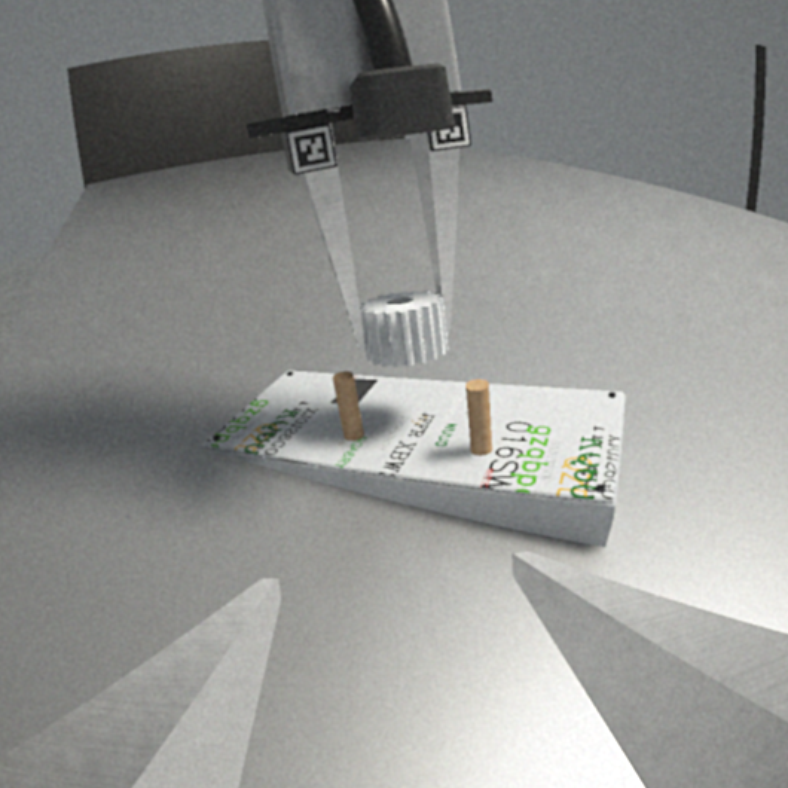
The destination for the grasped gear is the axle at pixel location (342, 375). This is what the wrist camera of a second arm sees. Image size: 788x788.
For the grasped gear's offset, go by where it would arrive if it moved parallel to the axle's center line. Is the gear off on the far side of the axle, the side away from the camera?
Yes

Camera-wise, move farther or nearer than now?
Nearer

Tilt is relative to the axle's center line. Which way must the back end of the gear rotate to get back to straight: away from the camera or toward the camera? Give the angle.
Toward the camera, 4.8°

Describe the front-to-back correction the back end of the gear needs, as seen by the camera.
Leaning toward the camera
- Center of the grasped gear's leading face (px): [407, 352]
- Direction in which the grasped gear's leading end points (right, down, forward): [0.15, 0.93, 0.32]
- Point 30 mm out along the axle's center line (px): [330, 313]
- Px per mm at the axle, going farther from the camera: 1.0
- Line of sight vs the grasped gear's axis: 71.0°
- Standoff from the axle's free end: 4.0 mm
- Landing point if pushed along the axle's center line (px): [408, 360]
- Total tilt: 4.9°
